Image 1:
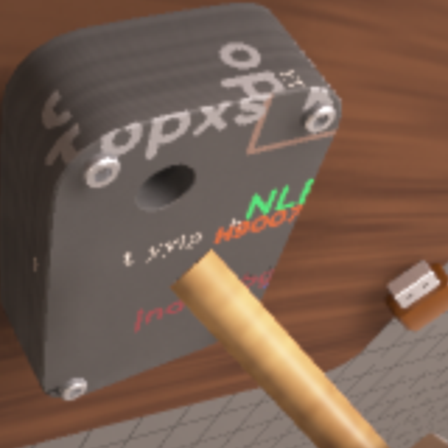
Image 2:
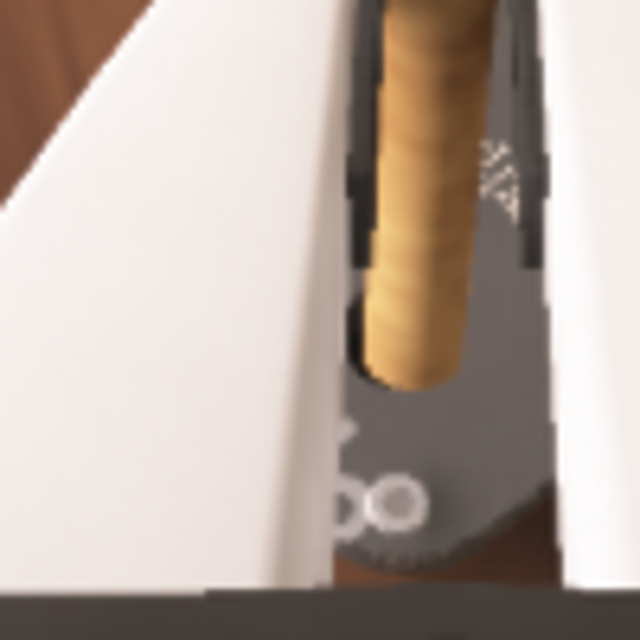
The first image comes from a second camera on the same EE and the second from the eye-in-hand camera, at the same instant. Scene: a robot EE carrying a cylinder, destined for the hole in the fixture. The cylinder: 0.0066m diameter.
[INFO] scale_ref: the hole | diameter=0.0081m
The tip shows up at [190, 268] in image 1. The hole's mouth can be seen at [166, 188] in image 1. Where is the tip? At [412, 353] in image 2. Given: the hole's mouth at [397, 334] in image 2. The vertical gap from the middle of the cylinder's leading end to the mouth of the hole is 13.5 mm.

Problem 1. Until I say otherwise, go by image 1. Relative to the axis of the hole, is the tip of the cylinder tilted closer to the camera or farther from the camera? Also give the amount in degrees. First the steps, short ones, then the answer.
If it were straight, the cylinder would be seen about 62° from end-on
It's seen about 92° from end-on
Its rear end leans 92 - 62 = 30° farther from the camera, so its tip points closer to the camera
Answer: 30° closer

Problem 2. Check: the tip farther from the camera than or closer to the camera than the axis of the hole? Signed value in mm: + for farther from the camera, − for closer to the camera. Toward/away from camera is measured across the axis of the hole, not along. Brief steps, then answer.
Tip at [190, 268], hole at [166, 188]
Gap along the axis ≈ 13.5 mm
Pushed straight in, it lands at [141, 186]
Its miss has a component of 14.0 px closer to the camera
Scale that way ≈ 4.36 px/mm
Offset = 14.0 / 4.36 = 3.2 mm
Answer: -3.2

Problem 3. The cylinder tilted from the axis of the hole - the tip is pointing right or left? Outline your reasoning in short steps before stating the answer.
Tip at [190, 268]
20 mm back along its center line: [302, 391]
If it were straight, that would be at [275, 408]
The difference has a component of 32.5 px right
At about 8.73 px/mm, that's 32.5 / 8.73 = 3.7 mm
Its rear end leans asin(3.7 / 20) = 11° that way, so its tip points left
Answer: Left

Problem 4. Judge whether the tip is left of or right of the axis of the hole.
Left
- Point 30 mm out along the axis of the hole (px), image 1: [283, 378]
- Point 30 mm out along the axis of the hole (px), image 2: [403, 237]
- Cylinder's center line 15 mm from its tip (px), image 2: [425, 192]
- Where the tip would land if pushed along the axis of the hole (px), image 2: [409, 386]

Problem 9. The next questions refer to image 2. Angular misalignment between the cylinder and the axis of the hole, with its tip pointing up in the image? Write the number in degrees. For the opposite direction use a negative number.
-31

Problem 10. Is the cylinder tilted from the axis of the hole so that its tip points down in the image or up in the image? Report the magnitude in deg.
31° down
